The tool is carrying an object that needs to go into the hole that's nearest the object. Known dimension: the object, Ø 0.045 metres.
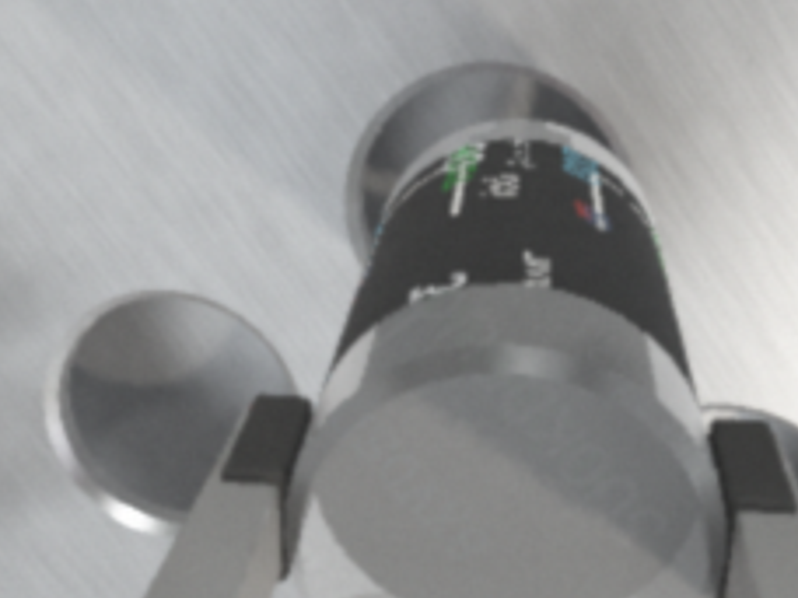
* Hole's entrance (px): (488, 209)
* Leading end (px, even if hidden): (516, 249)
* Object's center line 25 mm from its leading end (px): (513, 310)
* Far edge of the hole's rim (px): (449, 330)
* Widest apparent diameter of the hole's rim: 272 px
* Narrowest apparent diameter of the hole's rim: 260 px
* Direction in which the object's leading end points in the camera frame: [0.07, -0.38, 0.92]
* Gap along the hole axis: 12.3 mm
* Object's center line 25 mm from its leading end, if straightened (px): (503, 297)
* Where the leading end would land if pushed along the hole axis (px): (521, 229)

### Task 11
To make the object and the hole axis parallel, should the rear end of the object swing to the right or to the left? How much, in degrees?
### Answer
4.6 deg left

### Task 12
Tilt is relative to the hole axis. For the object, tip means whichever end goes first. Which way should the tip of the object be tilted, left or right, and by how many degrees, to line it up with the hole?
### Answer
Right, 4.6 degrees

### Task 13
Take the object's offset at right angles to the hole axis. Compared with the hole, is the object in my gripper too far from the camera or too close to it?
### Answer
It's too far from the camera.

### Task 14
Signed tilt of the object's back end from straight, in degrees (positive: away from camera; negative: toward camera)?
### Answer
+3.4°

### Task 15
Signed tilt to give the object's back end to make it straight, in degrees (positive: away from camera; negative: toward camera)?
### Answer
-3.4°
